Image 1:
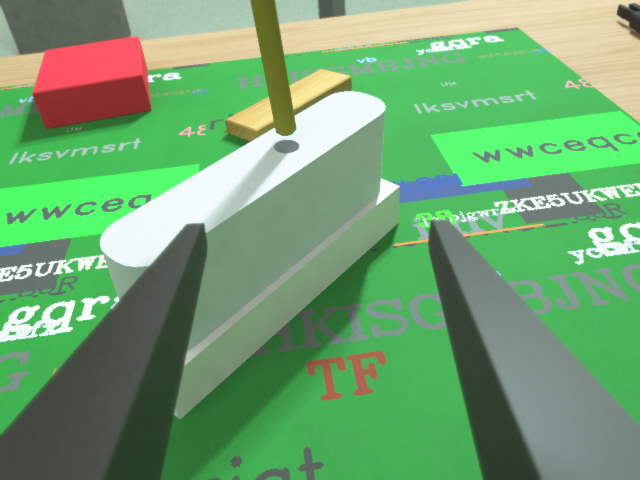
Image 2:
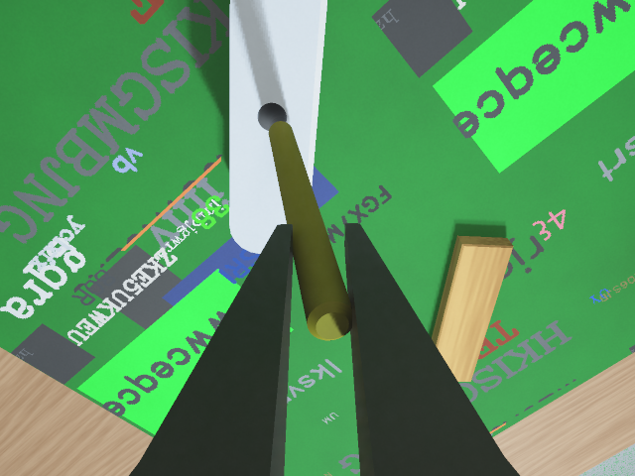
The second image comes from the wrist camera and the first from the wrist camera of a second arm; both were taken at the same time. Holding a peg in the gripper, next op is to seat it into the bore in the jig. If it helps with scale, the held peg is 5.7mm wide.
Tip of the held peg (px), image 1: (286, 132)
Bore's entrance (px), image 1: (286, 146)
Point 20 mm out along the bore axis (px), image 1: (282, 75)
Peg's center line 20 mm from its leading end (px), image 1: (273, 59)
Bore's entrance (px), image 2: (272, 117)
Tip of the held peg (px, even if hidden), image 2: (280, 131)
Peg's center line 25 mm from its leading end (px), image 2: (291, 171)
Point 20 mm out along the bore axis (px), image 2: (265, 146)
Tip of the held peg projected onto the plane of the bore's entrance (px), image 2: (280, 129)
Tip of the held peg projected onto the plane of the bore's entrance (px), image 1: (287, 139)

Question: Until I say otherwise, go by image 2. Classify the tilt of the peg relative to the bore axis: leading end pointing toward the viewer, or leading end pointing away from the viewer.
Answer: Away

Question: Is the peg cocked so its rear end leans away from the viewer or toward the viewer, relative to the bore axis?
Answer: Toward

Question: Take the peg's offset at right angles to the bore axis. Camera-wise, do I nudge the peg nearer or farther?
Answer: nearer

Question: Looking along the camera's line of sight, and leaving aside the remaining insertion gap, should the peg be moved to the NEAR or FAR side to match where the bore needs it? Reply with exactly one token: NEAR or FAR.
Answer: NEAR

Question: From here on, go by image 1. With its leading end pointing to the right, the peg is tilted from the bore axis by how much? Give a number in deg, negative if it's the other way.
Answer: +6

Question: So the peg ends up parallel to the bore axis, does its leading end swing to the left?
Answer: Yes
